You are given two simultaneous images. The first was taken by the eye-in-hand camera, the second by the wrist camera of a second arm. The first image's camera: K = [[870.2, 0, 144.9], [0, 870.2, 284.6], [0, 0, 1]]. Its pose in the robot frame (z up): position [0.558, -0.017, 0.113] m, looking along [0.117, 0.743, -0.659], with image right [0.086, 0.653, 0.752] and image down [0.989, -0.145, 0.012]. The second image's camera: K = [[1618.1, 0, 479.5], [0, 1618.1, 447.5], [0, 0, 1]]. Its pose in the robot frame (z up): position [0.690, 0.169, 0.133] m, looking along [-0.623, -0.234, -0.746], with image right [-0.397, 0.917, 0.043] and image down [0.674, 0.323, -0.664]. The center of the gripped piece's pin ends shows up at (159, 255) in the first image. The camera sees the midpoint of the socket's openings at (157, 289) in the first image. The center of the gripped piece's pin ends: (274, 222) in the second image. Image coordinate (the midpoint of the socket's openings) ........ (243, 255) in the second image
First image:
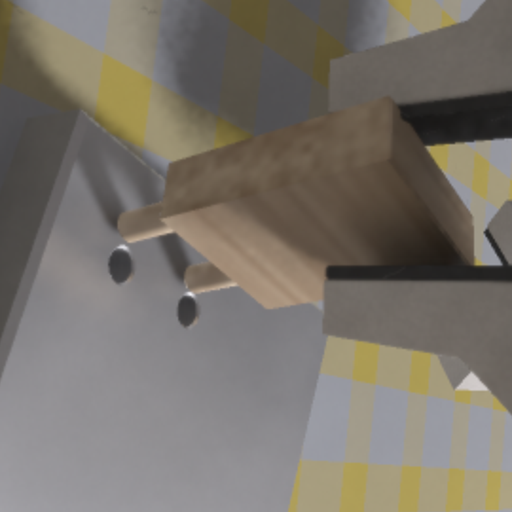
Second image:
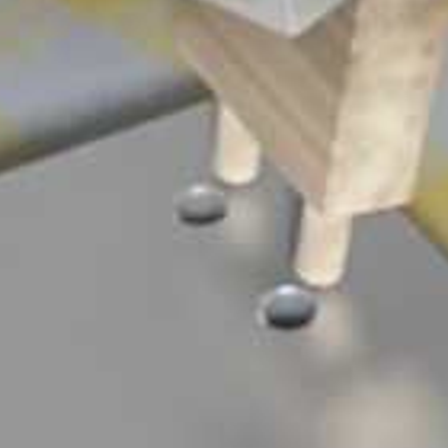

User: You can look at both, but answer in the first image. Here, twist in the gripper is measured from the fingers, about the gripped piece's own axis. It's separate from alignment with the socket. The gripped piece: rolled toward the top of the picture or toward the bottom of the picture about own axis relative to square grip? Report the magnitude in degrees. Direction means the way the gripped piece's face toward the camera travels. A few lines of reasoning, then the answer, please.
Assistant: Across its tip, its midline runs from (157, 267) to (160, 242)
Square in the fingers, that would run from (160, 269) to (157, 241)
So it's rolled about 24° toward the top of the picture
Answer: 24° up
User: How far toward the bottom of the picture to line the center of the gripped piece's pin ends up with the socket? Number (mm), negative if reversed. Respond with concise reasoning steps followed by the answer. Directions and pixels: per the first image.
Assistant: Tip at (159, 255), socket at (157, 289)
Gap along the axis ≈ 0.6 mm
Pushed straight in, it lands at (156, 255)
Its miss has a component of 34.0 px toward the top of the picture
Scale that way ≈ 5.72 px/mm
Offset = 34.0 / 5.72 = 5.9 mm
Answer: 5.9
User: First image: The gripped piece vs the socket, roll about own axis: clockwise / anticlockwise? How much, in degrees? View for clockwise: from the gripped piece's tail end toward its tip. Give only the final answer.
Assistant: 2° clockwise
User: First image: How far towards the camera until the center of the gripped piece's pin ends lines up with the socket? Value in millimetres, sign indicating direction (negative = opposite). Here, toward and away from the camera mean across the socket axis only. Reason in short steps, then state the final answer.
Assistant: The first image: tip at (159, 255), socket at (157, 289)
The second image: tip at (274, 222), socket at (243, 255)
Let g be the gap along the axis, d the offset away from the first image's camera, and s the offset downward in the first image
s ≈ -5.9 mm
In the first image it looks 0.2 mm out along the axis: 0.76 g + 0.65 d + 0.02 s = 0.2
In the second image it looks 3.5 mm out along the axis: 0.75 g - 0.43 d - 0.51 s = 3.5
Solving: g = 0.6 mm, d = -0.2 mm
Answer: -0.2
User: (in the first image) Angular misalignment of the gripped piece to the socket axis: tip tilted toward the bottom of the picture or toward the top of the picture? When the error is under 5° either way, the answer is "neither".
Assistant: down
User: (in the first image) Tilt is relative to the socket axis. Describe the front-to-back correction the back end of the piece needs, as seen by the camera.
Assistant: Leaning toward the camera
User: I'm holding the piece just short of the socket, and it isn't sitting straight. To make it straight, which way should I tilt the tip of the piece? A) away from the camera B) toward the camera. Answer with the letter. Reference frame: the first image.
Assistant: A
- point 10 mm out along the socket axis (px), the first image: (202, 290)
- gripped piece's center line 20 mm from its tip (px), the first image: (259, 231)
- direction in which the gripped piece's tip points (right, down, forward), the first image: [-0.79, 0.17, 0.58]
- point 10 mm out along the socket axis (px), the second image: (237, 183)
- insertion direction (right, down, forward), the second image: [-0.04, 0.66, 0.75]
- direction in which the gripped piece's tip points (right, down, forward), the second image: [-0.21, 0.73, 0.65]
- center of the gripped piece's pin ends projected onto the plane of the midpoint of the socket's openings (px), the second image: (274, 225)
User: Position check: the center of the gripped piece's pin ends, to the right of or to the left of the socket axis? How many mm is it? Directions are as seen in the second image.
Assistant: 3.7 mm right
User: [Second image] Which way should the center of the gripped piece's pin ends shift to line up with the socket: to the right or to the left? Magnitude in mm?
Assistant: 3.7 mm left
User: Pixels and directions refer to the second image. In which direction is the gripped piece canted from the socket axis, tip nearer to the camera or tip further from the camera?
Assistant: nearer
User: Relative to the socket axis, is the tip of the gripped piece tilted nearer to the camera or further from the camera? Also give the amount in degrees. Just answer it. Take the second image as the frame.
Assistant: 5° nearer
